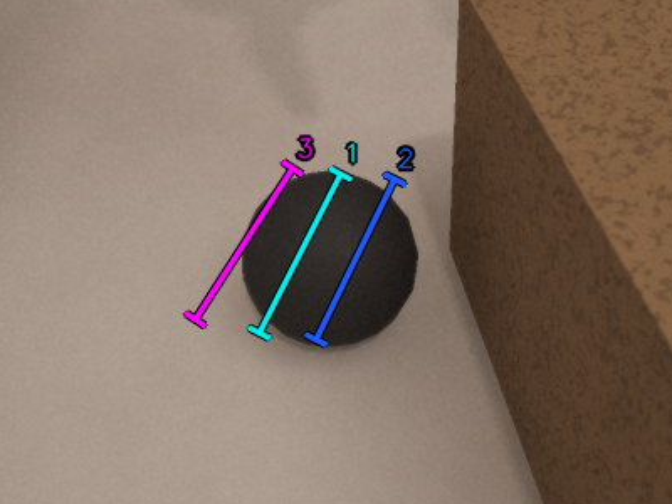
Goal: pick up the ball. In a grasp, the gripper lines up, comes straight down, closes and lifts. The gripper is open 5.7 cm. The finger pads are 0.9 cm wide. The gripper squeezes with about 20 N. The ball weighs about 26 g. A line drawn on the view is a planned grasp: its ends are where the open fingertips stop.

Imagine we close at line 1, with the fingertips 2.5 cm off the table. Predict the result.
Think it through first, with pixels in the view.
Open fingertips: (259, 332) and (340, 174)
Way in: clear.
The fingers overlap it by 1.8 cm from their tips.
Width at the pads: 4.1 cm
Once gripped, the pads press on it about 15° from head-on.
Weight: about 26 g
Center of mass: (330, 259), 0.7 cm horizontally from the middle of where it's gripped
The pads can hold that.
Answer: It's held firmly, and lifts cleanly.
